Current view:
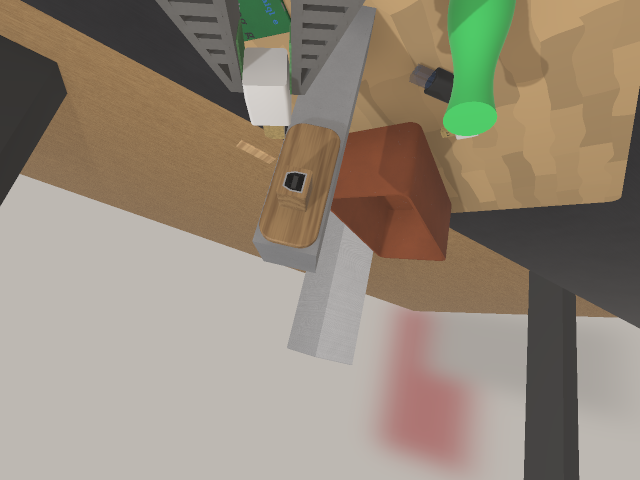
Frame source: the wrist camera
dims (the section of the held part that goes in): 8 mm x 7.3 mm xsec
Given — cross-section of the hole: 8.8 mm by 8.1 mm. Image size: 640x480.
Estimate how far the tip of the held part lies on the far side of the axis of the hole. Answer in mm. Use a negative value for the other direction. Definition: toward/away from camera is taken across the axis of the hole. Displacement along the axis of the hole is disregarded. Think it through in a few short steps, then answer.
Tip at (275, 130), hole at (294, 181)
Gap along the axis ≈ 27.8 mm
Pushed straight in, it lands at (281, 168)
Its miss has a component of 14.1 px to the far side
Scale that way ≈ 1.95 px/mm
Offset = 14.1 / 1.95 = 7.2 mm
Final answer: 7.2
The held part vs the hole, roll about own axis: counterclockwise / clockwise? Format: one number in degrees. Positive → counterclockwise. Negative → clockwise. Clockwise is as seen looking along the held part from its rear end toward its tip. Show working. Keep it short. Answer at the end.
Across its tip, its midline runs from (265, 130) to (285, 130)
Matched to the hole, that would run from (265, 128) to (284, 132)
So it's rolled about 14° counterclockwise
Final answer: 14
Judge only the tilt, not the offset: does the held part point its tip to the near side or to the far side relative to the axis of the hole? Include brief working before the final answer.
If it were straight, the held part would be seen about 37° from end-on
It's seen about 36° from end-on
Its rear end leans 37 - 36 = 1° to the near side, so its tip points to the far side
Final answer: far side
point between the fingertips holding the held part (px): (268, 83)
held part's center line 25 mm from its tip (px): (267, 79)
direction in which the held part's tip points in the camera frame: [-0.04, 0.28, 0.96]
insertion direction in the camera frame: [-0.03, 0.31, 0.95]
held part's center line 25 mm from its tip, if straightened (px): (266, 77)
